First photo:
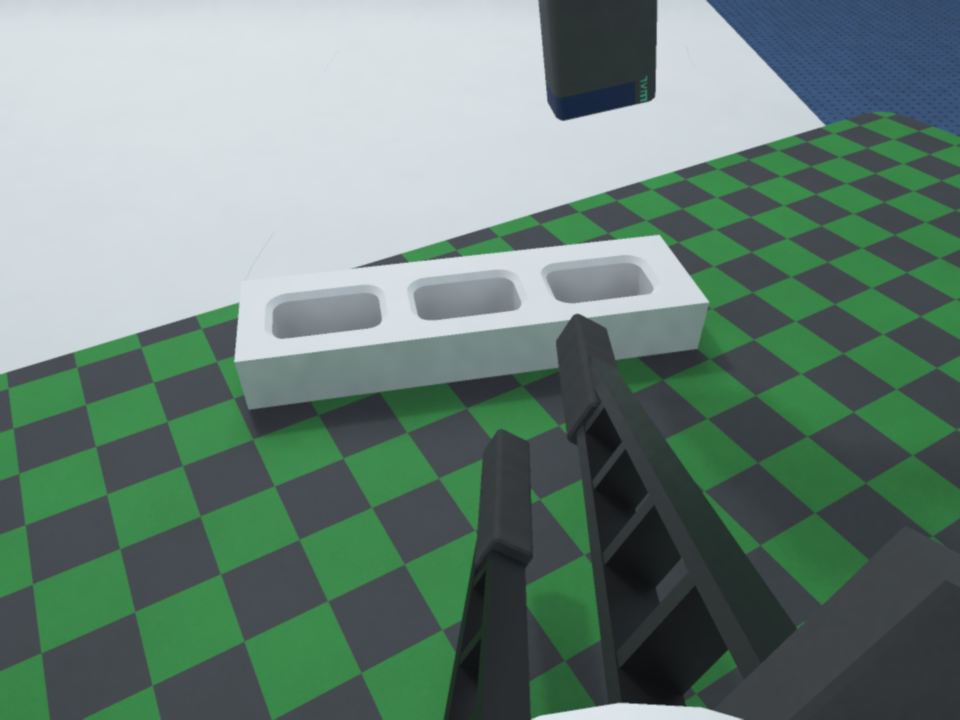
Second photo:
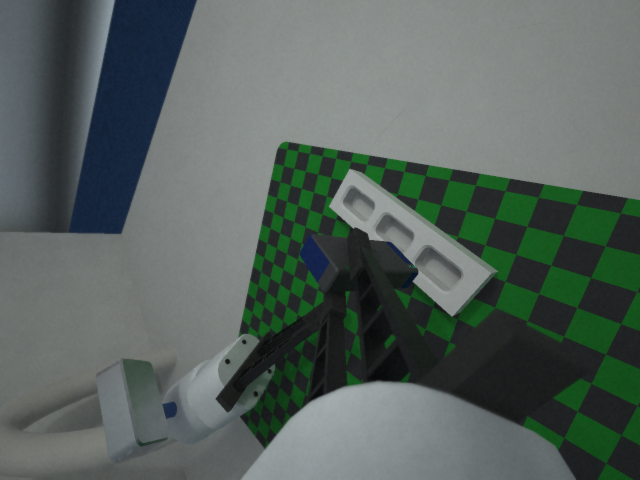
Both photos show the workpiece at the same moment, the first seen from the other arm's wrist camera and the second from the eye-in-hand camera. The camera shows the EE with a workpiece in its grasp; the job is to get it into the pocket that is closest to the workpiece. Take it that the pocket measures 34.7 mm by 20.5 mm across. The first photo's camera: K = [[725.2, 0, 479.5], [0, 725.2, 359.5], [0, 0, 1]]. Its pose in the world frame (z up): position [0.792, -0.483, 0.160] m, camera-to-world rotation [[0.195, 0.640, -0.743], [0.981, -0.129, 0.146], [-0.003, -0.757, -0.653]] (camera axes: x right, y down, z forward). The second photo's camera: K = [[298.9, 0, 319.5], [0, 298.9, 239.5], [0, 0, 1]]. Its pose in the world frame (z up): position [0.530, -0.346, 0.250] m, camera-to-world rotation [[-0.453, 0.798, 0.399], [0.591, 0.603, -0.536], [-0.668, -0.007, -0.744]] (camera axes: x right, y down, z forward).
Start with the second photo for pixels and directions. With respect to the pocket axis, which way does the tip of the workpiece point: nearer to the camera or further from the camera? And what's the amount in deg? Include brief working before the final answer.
If it were straight, the workpiece would be seen about 28° from end-on
It's seen about 36° from end-on
Its tail end leans 36 - 28 = 8° further from the camera, so its tip points nearer to the camera
So: 8° nearer

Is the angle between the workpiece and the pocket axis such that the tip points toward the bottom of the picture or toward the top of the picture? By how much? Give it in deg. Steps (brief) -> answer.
Tip at (398, 264)
50 mm back along its center line: (339, 262)
If it were straight, that would be at (350, 269)
The difference has a component of 8.8 px toward the top of the picture
At about 1.98 px/mm, that's 8.8 / 1.98 = 4.4 mm
Its tail end leans asin(4.4 / 50) = 5° that way, so its tip points toward the bottom of the picture
So: 5° down
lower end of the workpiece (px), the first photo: (600, 101)
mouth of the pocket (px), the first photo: (600, 278)
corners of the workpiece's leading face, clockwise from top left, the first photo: (549, 102), (638, 81), (654, 100), (560, 121)
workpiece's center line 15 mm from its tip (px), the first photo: (598, 50)
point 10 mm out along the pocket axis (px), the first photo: (603, 253)
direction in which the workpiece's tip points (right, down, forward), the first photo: [0.15, 0.70, 0.70]
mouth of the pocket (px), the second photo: (435, 269)
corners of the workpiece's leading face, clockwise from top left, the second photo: (390, 242), (419, 271), (406, 287), (379, 257)
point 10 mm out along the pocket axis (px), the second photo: (430, 269)
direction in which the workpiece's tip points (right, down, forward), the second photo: [0.77, 0.07, 0.63]
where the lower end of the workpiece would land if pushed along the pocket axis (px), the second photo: (434, 260)
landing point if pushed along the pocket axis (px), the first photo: (582, 271)

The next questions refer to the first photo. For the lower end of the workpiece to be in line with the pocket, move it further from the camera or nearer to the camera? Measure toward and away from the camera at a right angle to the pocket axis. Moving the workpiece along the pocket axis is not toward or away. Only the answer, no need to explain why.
nearer

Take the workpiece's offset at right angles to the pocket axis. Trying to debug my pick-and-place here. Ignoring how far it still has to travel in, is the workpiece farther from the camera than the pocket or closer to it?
Farther

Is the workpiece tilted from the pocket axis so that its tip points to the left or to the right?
right

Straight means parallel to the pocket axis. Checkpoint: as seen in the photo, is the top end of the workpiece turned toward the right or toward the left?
left
